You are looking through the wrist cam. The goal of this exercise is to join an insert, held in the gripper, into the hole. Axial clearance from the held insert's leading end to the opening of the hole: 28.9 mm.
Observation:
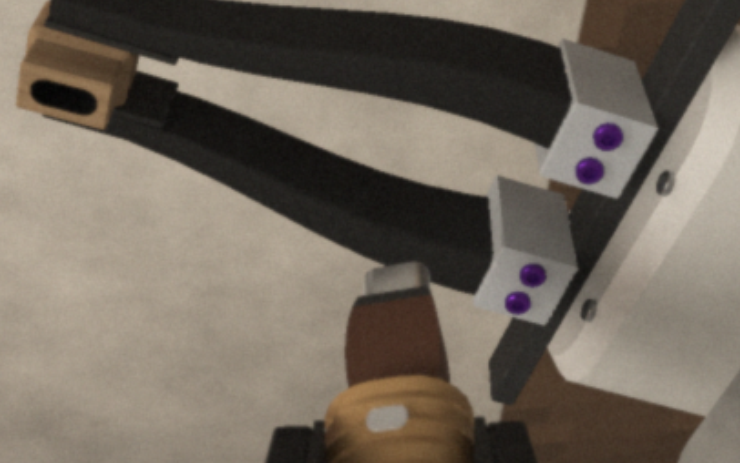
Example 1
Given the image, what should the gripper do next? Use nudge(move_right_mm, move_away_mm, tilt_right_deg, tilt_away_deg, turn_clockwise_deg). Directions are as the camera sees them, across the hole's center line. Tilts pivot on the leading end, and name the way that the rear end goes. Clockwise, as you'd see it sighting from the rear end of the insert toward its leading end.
nudge(-61.2, -2.2, 0, 0, 30)
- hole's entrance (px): (63, 97)
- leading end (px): (396, 275)
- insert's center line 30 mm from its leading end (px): (399, 411)
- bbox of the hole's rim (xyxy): [29, 79, 97, 115]
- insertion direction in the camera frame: [-0.02, -0.61, 0.79]
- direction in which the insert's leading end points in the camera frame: [-0.01, -0.61, 0.79]
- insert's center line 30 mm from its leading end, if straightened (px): (400, 411)
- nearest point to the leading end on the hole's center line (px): (19, 193)
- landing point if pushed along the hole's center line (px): (393, 175)
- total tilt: 0°
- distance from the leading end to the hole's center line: 61.2 mm
